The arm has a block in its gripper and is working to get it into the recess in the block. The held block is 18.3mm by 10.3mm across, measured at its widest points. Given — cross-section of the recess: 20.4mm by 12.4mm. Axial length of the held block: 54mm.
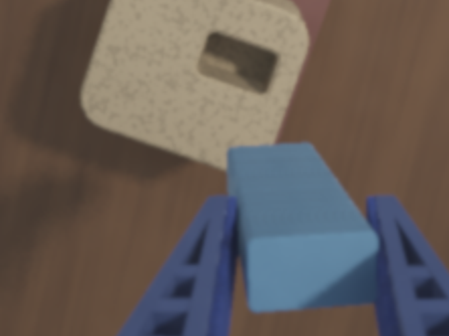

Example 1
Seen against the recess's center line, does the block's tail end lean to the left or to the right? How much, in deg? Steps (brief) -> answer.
Leading end at (270, 168)
50 mm back along its center line: (309, 262)
If it were straight, that would be at (269, 281)
The difference has a component of 39.4 px to the right
At about 7.04 px/mm, that's 39.4 / 7.04 = 5.6 mm
Its tail end leans asin(5.6 / 50) = 6° that way, so its leading end points to the left
Final answer: 6 deg right
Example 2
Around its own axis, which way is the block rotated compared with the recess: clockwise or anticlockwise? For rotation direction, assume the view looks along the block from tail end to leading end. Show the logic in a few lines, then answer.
Across its leading end, its midline runs from (226, 170) to (312, 166)
Matched to the recess, that would run from (229, 155) to (310, 181)
So it's rolled about 21° anticlockwise
Final answer: Anticlockwise
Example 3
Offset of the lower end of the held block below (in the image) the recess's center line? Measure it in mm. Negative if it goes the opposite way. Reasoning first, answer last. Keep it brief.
Leading end at (270, 168), recess at (237, 64)
Gap along the axis ≈ 44.3 mm
Pushed straight in, it lands at (270, 116)
Its miss has a component of 52.2 px toward the bottom of the picture
Scale that way ≈ 3.62 px/mm
Offset = 52.2 / 3.62 = 14.4 mm
Final answer: 14.4
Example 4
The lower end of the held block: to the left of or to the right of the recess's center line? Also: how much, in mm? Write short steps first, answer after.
Leading end at (270, 168), recess at (237, 64)
Gap along the axis ≈ 44.3 mm
Pushed straight in, it lands at (270, 116)
Its miss has a component of 33.3 px to the right
Scale that way ≈ 3.68 px/mm
Offset = 33.3 / 3.68 = 9.0 mm
Final answer: 9.0 mm right
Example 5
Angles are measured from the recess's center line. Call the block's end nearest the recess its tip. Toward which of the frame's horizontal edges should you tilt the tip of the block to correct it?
Toward the top edge
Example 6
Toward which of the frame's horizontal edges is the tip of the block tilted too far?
Toward the bottom edge
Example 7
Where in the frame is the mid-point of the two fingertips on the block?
(301, 223)
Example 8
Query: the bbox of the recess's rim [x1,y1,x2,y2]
[193, 30, 280, 98]
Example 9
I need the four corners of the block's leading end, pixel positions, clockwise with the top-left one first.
(226, 146), (312, 142), (313, 190), (227, 194)
